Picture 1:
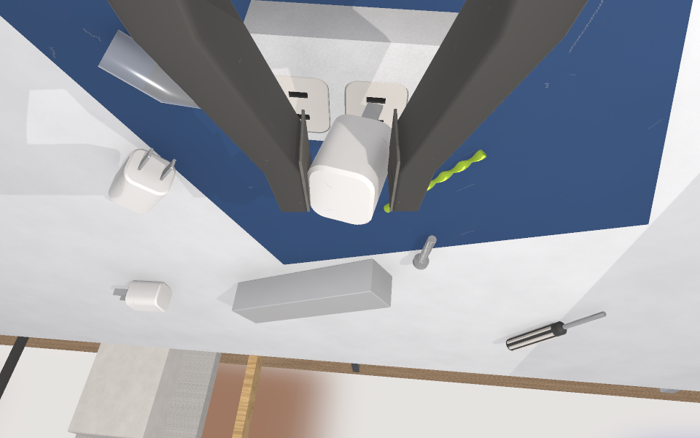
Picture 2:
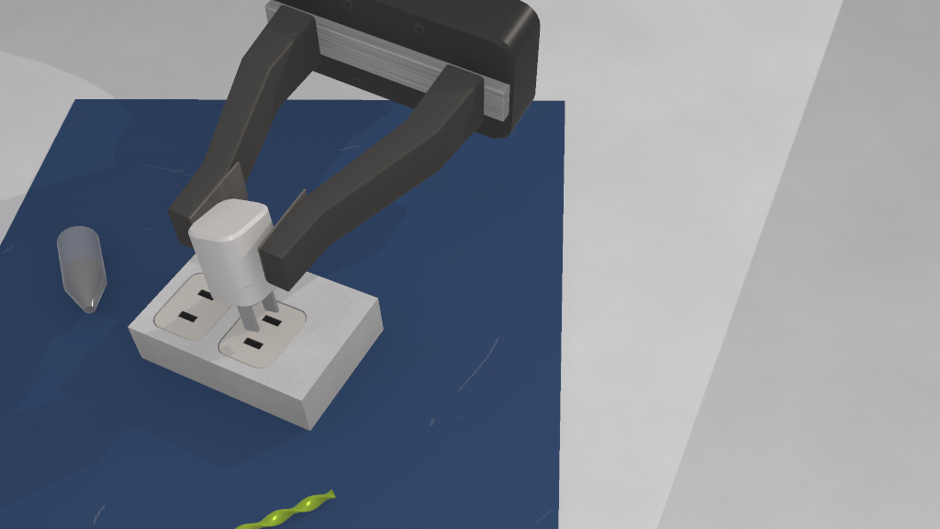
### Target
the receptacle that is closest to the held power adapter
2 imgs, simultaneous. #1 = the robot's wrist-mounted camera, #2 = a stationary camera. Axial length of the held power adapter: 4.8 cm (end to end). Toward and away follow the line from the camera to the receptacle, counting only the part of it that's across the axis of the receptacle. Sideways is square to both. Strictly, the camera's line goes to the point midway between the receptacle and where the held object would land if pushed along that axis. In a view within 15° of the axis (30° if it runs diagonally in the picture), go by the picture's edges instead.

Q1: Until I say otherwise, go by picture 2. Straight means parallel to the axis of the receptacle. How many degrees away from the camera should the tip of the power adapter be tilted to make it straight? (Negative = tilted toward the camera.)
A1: 14°

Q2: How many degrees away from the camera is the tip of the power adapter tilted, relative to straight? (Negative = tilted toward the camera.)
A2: -14°

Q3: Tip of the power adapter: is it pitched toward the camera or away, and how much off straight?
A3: Toward, 14°

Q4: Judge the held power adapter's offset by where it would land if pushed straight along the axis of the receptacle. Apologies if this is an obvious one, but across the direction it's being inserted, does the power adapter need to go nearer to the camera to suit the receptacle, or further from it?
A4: nearer

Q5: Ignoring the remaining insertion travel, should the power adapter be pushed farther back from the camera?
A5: No.

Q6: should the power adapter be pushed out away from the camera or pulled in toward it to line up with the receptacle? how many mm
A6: pulled in toward the camera, 1.1 mm

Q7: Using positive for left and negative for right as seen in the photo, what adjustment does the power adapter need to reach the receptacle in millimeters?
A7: +1.3 mm

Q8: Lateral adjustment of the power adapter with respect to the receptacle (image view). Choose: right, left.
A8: Left
